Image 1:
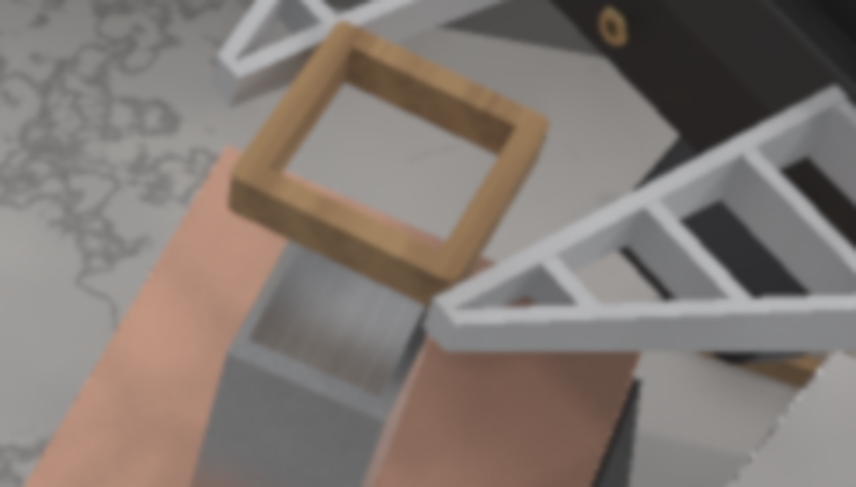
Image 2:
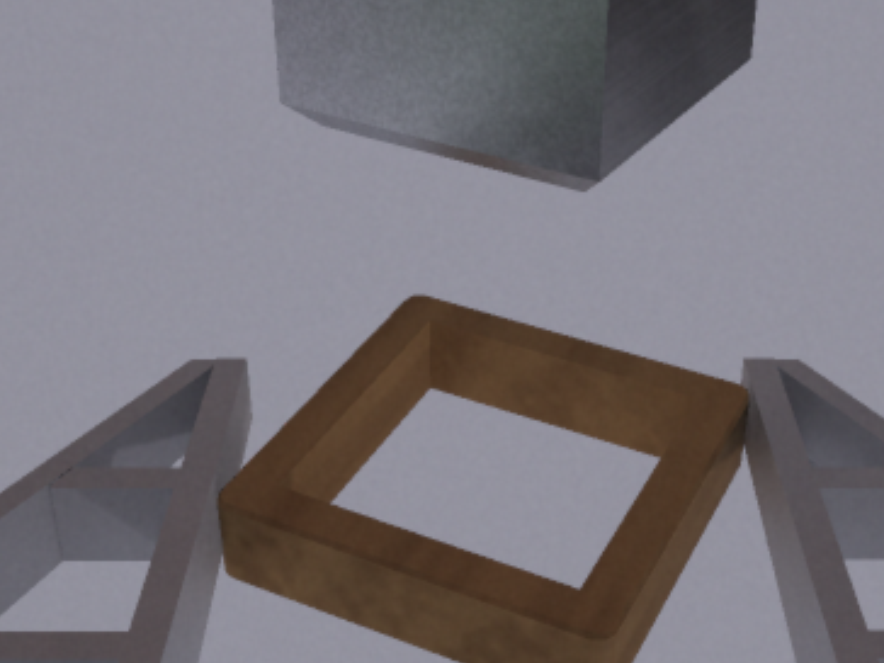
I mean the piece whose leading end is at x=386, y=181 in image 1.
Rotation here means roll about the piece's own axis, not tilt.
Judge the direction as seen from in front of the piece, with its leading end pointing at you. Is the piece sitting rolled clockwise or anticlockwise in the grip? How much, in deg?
Clockwise, 26°

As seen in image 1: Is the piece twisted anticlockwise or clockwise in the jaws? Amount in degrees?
Anticlockwise, 26°

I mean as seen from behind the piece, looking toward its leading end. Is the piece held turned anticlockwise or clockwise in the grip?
Anticlockwise

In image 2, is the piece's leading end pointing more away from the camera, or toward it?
Toward

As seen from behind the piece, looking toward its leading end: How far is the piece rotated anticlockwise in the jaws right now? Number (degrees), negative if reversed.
26
